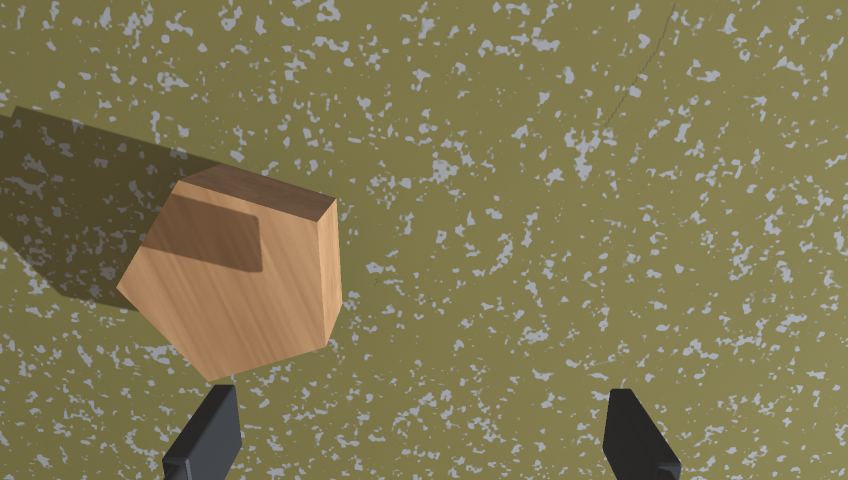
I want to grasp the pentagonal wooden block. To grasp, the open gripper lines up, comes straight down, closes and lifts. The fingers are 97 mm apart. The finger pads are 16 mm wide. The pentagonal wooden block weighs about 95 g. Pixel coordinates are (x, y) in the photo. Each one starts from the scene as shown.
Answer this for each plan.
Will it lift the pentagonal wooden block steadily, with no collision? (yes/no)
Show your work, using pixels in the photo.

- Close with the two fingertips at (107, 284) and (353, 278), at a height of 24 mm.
Way in: clear.
The fingers overlap it by 15 mm from their tips.
Width at the pads: 74 mm
Once gripped, the pads press on it head-on.
Weight: about 95 g
Center of mass: (248, 268), 5 mm horizontally from the middle of where it's gripped
The pads can hold that.
Answer: yes

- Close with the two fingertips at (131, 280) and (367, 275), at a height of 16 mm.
Way in: clear.
The fingers overlap it by 23 mm from their tips.
Width at the pads: 74 mm
Once gripped, the pads press on it head-on.
Weight: about 95 g
Center of mass: (248, 268), 6 mm horizontally from the middle of where it's gripped
The pads can hold that.
Answer: yes

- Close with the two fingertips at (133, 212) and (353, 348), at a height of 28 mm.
Way in: clear.
The fingers overlap it by 11 mm from their tips.
Width at the pads: 74 mm
Once gripped, the pads press on it head-on.
Weight: about 95 g
Center of mass: (248, 268), 3 mm horizontally from the middle of where it's gripped
The pads can hold that.
Answer: yes

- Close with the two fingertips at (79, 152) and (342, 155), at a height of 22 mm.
Way in: clear.
The fingers overlap it by 17 mm from their tips.
They only catch its edge, so the first finger pushes it aside.
Answer: no

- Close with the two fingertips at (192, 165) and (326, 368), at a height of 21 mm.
Way in: clear.
The fingers overlap it by 18 mm from their tips.
Width at the pads: 76 mm
Once gripped, the pads press on it about 5° from head-on.
Weight: about 95 g
Center of mass: (248, 268), 6 mm horizontally from the middle of where it's gripped
The pads can hold that.
Answer: yes
